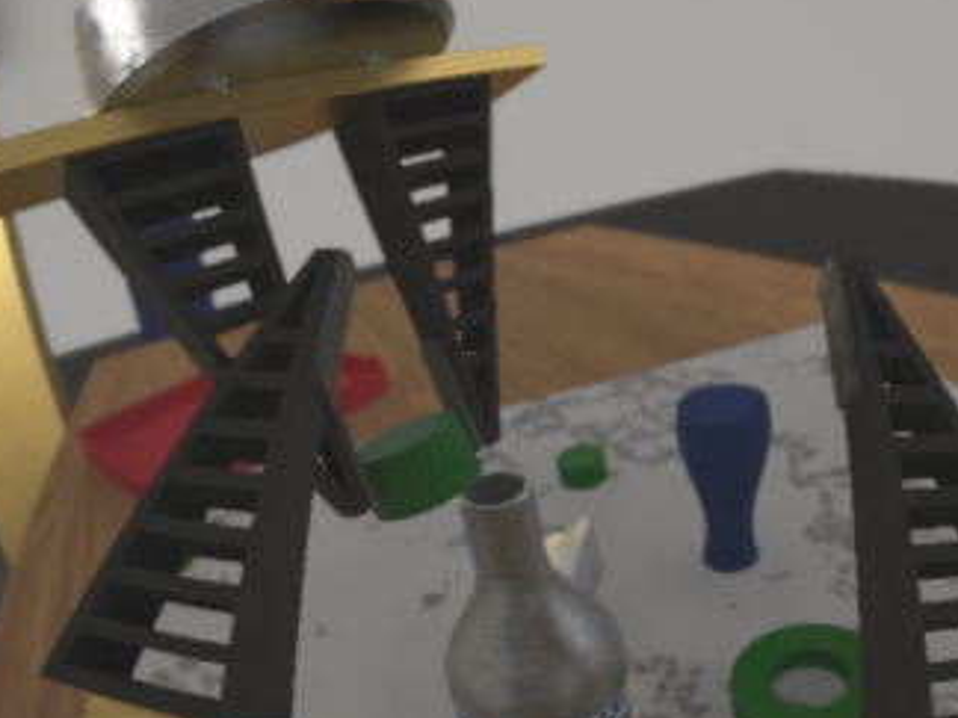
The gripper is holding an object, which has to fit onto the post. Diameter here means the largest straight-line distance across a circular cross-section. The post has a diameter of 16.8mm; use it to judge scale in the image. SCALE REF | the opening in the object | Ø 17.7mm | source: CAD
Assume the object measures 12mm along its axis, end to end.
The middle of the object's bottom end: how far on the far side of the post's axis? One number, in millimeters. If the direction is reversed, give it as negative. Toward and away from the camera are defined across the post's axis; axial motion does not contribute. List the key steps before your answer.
Lower end at (429, 491), post at (493, 488)
Gap along the axis ≈ 8.3 mm
Pushed straight on, it lands at (439, 525)
Its miss has a component of 23.7 px to the near side
Scale that way ≈ 2.43 px/mm
Offset = 23.7 / 2.43 = 9.8 mm
Answer: -9.8
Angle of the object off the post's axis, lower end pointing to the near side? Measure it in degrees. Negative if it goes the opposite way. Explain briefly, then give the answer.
Lower end at (429, 491)
10 mm back along its center line: (407, 446)
If it were straight, that would be at (417, 446)
The difference has a component of 4.3 px to the far side
At about 2.21 px/mm, that's 4.3 / 2.21 = 1.9 mm
Its top leans asin(1.9 / 10) = 11° that way, so its lower end points to the near side
Answer: +11
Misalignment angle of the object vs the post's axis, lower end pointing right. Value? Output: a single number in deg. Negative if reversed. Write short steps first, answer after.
Lower end at (429, 491)
10 mm back along its center line: (407, 446)
If it were straight, that would be at (417, 446)
The difference has a component of 10.6 px left
At about 5.15 px/mm, that's 10.6 / 5.15 = 2.1 mm
Its top leans asin(2.1 / 10) = 12° that way, so its lower end points right
Answer: +12
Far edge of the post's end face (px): (488, 471)
